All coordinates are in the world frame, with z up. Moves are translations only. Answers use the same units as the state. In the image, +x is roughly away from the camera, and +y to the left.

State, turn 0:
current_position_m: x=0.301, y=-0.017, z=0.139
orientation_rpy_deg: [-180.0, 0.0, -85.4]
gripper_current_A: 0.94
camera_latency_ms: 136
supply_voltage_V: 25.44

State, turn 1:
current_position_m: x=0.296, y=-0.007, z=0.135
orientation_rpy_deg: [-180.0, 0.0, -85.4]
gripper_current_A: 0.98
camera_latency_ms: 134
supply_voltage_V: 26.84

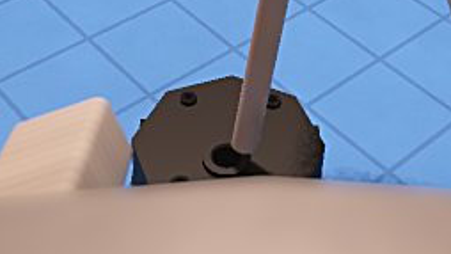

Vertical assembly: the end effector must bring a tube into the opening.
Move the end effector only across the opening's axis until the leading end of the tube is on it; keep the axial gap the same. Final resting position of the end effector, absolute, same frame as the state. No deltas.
x=0.297, y=-0.002, z=0.135
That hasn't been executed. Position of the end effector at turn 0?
x=0.301, y=-0.017, z=0.139
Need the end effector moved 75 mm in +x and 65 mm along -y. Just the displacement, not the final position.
x=0.075, y=-0.065, z=0.000
